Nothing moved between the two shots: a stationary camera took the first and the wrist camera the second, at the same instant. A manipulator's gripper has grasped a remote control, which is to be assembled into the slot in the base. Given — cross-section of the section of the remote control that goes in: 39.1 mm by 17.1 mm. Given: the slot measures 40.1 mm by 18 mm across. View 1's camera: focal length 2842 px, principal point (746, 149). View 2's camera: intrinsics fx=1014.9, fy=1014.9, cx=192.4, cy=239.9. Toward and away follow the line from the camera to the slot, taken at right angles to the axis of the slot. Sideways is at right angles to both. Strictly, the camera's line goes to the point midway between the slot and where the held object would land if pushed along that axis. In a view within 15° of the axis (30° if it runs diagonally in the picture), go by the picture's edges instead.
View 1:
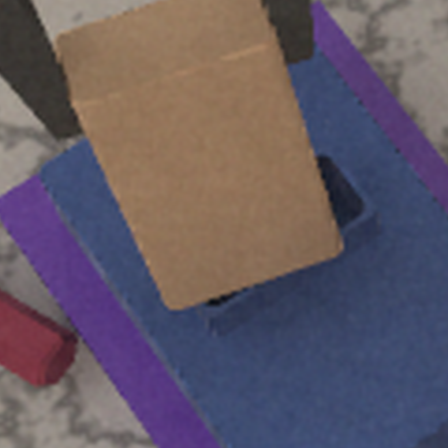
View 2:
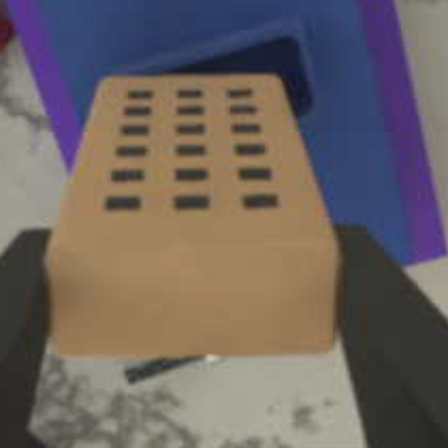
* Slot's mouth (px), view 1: (268, 230)
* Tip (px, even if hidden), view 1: (246, 250)
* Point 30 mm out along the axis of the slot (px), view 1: (244, 166)
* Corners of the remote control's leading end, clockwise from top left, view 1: (151, 248), (320, 191), (341, 252), (171, 311)
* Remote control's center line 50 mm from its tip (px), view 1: (204, 142)
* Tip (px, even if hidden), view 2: (190, 113)
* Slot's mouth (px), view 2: (216, 98)
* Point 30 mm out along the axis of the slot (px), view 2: (220, 140)
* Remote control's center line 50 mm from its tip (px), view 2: (191, 194)
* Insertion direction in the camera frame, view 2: [-0.01, -0.39, 0.92]
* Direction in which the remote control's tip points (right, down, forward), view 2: [-0.01, -0.39, 0.92]
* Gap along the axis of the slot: 0 mm
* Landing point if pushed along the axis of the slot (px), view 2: (190, 113)
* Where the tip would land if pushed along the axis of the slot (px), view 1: (246, 251)

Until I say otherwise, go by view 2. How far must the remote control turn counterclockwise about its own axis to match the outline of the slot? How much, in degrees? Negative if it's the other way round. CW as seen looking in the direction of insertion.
15.7

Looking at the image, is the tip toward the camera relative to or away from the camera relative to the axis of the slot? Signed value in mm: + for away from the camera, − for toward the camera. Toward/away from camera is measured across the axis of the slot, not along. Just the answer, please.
3

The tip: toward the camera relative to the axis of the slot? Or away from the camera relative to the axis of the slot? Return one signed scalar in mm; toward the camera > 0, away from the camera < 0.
-3

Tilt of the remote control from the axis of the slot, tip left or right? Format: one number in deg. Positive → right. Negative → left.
0.0
